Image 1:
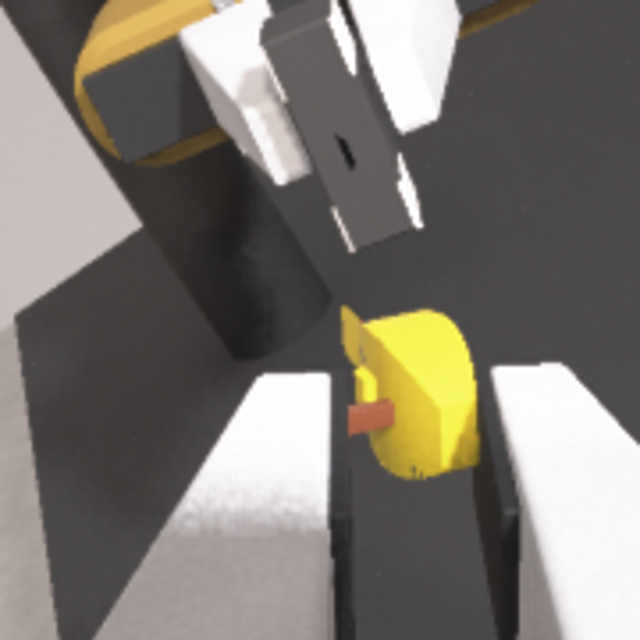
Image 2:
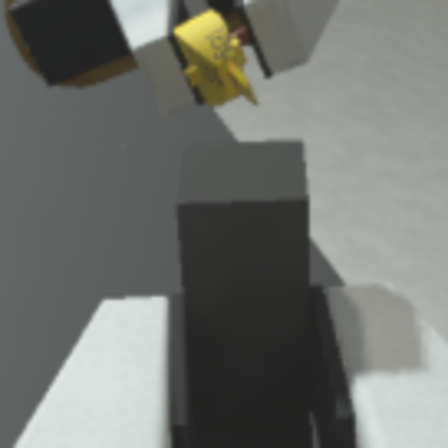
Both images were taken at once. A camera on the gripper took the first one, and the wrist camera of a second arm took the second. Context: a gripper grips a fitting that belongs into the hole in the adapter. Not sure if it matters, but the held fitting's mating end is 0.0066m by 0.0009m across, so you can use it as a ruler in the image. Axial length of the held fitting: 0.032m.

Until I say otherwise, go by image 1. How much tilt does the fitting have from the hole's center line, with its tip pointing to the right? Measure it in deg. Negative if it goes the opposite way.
-19

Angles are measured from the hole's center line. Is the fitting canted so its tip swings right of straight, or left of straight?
Left

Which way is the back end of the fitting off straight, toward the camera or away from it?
Toward the camera, by 8°.

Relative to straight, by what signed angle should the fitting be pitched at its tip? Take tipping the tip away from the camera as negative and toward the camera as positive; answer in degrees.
+8°

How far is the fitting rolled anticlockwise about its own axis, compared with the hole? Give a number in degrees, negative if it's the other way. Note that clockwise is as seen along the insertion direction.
-20

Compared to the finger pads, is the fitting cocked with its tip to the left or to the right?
left

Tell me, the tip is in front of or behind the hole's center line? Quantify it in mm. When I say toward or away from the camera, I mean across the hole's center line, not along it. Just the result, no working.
in front, 3.6 mm

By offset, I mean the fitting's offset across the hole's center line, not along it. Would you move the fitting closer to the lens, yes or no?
No

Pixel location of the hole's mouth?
(346, 152)

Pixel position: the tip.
(345, 326)

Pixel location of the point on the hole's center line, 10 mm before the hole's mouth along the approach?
(347, 175)

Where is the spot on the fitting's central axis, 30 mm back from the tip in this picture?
(452, 428)

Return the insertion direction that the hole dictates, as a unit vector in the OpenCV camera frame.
[0.05, -0.48, 0.87]

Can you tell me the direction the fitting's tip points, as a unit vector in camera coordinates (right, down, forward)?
[-0.27, -0.33, 0.91]

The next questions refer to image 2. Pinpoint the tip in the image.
(252, 95)

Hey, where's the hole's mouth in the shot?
(252, 314)

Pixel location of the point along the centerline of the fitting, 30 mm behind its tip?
(196, 45)

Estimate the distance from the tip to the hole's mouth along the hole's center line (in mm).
65.5 mm

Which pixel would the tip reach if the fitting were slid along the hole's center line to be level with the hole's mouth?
(251, 286)

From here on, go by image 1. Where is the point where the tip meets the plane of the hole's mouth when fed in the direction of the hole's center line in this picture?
(337, 132)

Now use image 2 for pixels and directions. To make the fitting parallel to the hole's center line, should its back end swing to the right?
yes
